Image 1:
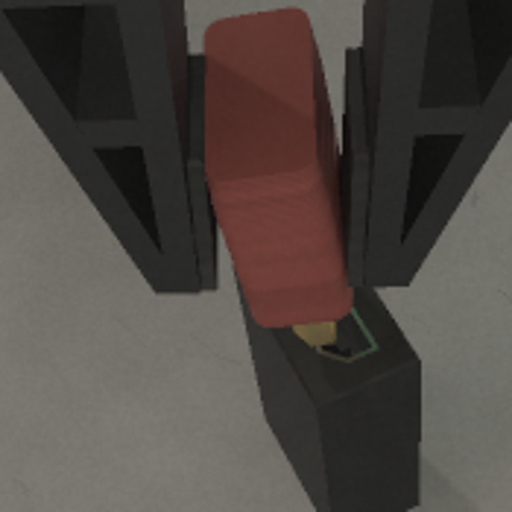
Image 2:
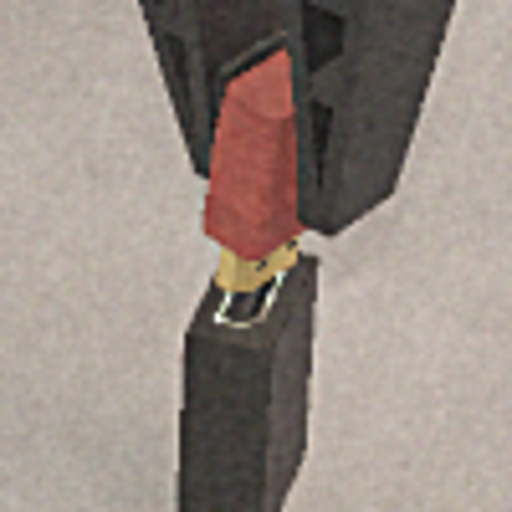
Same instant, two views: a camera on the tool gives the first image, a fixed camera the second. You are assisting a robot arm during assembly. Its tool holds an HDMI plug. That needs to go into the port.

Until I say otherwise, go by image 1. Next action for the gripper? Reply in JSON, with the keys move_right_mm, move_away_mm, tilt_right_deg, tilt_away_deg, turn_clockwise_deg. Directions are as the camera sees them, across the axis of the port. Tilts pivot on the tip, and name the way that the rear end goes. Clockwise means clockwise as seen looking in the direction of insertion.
{"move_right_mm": 1.0, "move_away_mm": 0.4, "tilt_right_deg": 5, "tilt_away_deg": 2, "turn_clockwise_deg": -24}
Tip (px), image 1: x=312, y=292
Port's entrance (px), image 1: x=323, y=309
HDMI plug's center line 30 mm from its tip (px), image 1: x=264, y=117
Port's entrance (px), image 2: x=252, y=292
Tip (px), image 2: x=260, y=270
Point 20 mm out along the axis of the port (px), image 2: x=258, y=177
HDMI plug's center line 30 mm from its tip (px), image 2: x=290, y=98
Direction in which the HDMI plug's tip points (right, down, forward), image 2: [-0.06, 0.67, 0.74]
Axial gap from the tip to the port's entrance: 4.1 mm
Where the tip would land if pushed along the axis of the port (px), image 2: x=259, y=293
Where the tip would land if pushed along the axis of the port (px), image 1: x=315, y=313
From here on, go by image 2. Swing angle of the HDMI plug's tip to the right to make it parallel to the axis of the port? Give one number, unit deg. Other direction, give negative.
5
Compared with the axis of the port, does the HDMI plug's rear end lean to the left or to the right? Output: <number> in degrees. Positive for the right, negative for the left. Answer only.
5
